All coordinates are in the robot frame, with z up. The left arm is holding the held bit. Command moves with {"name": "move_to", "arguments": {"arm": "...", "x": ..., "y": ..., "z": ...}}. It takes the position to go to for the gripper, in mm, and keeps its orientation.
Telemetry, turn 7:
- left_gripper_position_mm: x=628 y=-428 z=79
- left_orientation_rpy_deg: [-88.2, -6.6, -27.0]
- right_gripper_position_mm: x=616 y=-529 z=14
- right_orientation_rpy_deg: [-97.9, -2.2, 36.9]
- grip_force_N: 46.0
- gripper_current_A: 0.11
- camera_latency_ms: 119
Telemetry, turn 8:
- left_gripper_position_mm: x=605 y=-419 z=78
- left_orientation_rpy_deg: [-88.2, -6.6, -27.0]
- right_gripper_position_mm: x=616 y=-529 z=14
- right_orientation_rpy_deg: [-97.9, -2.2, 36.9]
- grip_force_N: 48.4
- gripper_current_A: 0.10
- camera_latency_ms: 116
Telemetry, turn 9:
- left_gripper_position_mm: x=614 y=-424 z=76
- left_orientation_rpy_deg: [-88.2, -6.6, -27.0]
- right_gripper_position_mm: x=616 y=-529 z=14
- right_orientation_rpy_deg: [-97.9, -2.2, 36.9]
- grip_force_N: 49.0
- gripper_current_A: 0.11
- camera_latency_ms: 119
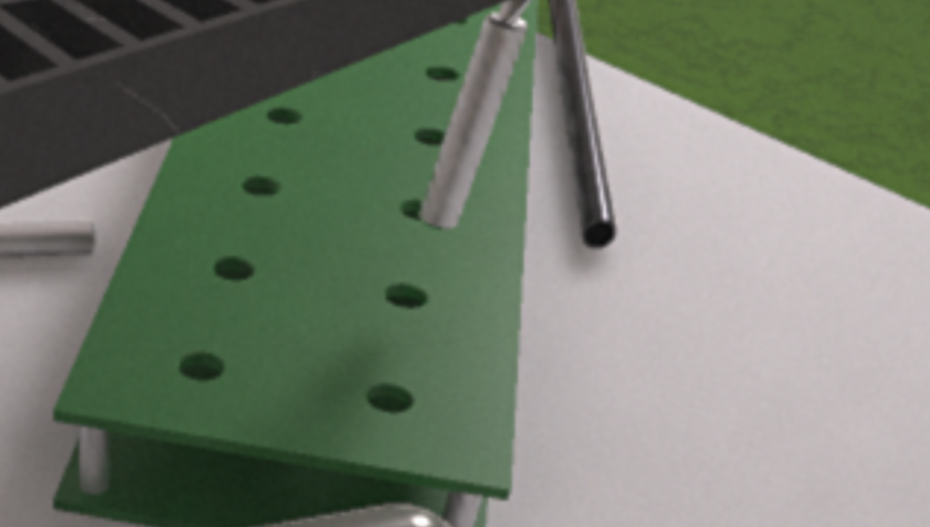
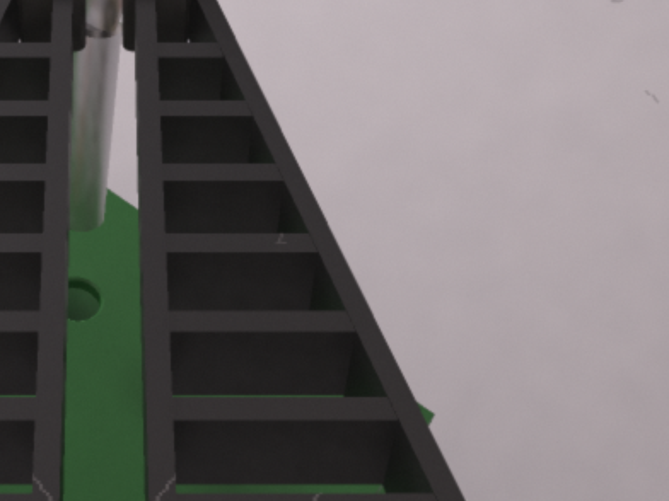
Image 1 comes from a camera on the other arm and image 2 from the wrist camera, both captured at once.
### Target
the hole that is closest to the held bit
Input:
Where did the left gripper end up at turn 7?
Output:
x=628 y=-428 z=79
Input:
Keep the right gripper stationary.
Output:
{"name": "move_to", "arguments": {"arm": "right", "x": 616, "y": -529, "z": 14}}
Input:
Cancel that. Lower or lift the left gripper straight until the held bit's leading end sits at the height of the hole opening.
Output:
{"name": "move_to", "arguments": {"arm": "left", "x": 614, "y": -424, "z": 64}}
